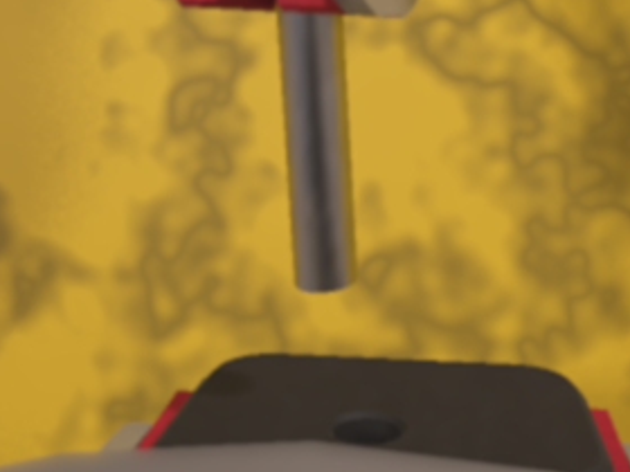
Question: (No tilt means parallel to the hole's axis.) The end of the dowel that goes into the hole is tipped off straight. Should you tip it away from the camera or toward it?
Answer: toward

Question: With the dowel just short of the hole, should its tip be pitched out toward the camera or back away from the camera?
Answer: Out toward the camera

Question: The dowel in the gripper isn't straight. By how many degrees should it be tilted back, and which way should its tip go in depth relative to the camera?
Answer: 9.4°, tip toward the camera

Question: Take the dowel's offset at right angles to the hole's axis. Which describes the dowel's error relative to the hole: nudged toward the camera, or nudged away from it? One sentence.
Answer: It's nudged away from the camera.

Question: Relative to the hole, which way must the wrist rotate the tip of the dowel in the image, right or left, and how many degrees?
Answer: Left, 6.8 degrees

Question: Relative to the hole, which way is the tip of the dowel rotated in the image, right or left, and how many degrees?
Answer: Right, 6.8 degrees

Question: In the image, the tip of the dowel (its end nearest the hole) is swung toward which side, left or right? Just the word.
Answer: right

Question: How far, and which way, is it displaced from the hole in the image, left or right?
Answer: 3.9 mm left
